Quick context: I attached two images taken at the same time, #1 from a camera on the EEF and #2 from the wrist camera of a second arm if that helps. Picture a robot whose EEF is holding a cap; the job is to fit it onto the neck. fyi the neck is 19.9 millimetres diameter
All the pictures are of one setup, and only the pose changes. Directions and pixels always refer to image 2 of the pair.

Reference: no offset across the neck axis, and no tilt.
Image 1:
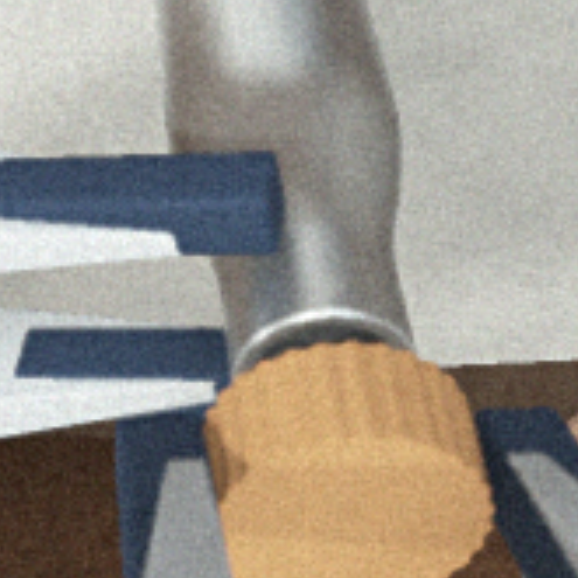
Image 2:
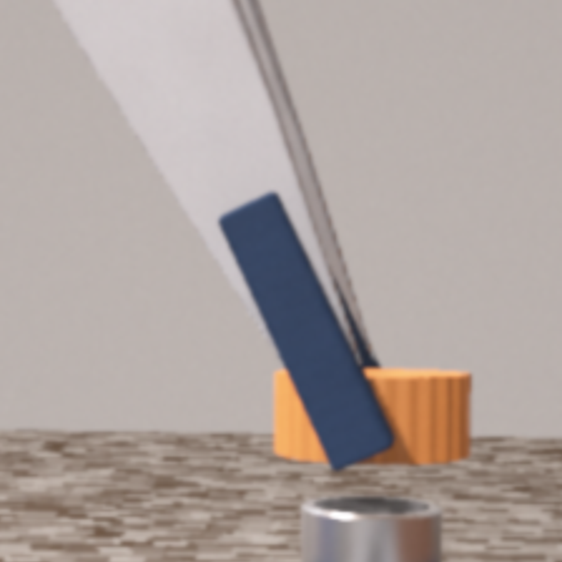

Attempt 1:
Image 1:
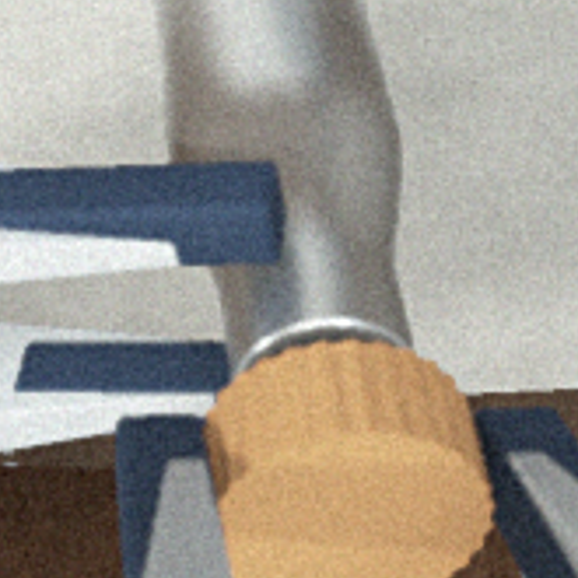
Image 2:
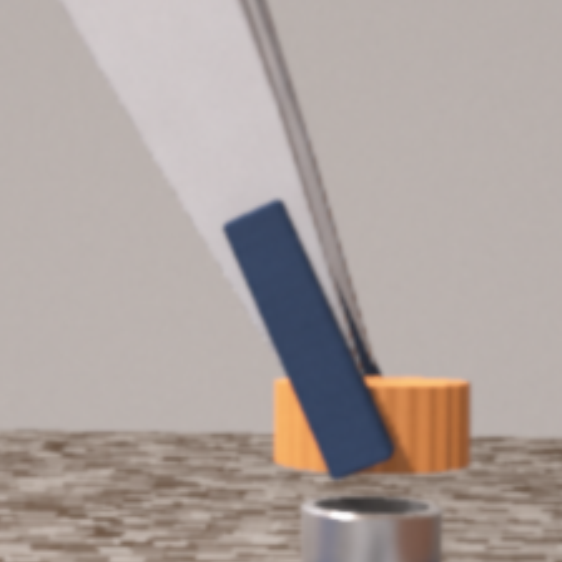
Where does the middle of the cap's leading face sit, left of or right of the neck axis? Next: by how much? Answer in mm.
0 mm

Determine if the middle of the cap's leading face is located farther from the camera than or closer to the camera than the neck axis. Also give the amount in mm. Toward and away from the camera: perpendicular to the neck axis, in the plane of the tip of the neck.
0 mm

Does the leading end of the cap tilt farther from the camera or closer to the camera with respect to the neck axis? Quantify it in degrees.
0.0 degrees
